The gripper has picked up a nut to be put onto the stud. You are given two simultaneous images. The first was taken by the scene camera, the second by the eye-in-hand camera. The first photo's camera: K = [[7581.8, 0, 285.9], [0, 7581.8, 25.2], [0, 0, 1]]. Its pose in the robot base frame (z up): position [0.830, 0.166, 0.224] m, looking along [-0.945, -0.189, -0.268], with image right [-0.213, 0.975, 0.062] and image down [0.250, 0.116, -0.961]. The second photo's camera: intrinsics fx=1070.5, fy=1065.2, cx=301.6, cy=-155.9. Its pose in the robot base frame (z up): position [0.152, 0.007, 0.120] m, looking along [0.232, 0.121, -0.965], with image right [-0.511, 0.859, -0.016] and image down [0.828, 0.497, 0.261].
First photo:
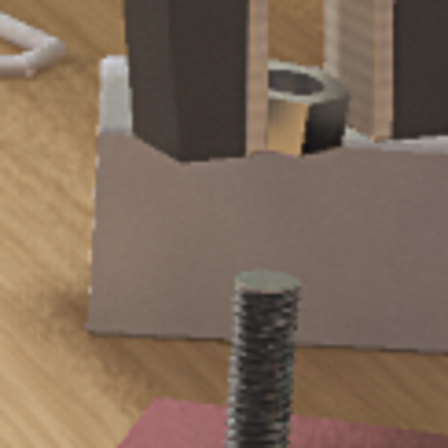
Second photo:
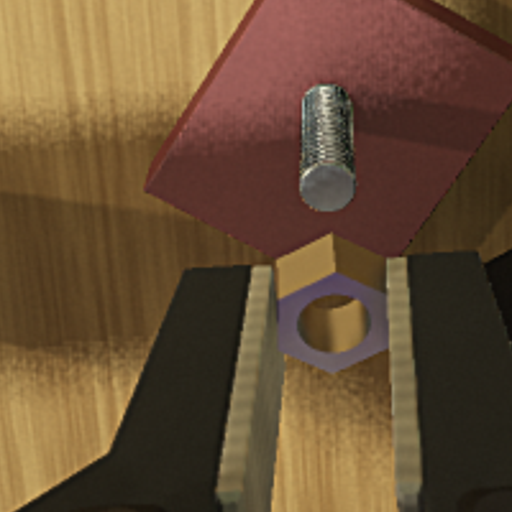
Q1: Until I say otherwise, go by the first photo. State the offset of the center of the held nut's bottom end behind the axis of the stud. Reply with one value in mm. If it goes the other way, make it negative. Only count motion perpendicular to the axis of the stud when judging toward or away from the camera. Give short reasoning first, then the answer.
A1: The first photo: leading end at (280, 136), stud at (267, 279)
The second photo: leading end at (329, 281), stud at (327, 188)
Let g be the gap along the axis, d the offset away from the first photo's camera, and s the offset to the right in the first photo
s ≈ 0.4 mm
In the first photo it looks 12.6 mm out along the axis: 0.95 g + 0.3 d = 12.6
In the second photo it looks 8.0 mm out along the axis: 0.54 g - 0.79 d + 0.29 s = 8.0
Solving: g = 13.5 mm, d = -0.8 mm
Answer: -0.8

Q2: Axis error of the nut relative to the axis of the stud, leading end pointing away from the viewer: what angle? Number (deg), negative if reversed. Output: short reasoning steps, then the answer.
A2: If it were straight, the nut would be seen about 74° from end-on
It's seen about 71° from end-on
Its tail end leans 74 - 71 = 3° toward the viewer, so its leading end points away from the viewer
Answer: 3

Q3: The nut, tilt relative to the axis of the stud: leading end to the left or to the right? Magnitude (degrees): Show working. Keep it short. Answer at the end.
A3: Leading end at (280, 136)
10 mm back along its center line: (297, 29)
If it were straight, that would be at (287, 26)
The difference has a component of 9.6 px to the right
At about 11.49 px/mm, that's 9.6 / 11.49 = 0.8 mm
Its tail end leans asin(0.8 / 10) = 5° that way, so its leading end points to the left
Answer: 5° left

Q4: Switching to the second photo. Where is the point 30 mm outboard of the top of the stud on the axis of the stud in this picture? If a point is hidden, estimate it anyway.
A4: (331, 416)

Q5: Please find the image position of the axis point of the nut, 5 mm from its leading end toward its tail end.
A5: (334, 323)

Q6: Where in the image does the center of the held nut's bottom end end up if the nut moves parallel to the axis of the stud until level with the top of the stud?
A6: (328, 195)

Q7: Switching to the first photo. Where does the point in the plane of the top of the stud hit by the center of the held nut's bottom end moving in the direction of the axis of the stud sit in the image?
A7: (271, 282)

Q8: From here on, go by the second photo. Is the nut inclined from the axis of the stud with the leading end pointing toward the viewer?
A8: yes

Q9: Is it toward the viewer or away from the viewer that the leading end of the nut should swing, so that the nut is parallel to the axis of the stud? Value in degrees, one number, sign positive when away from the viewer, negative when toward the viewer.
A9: 5
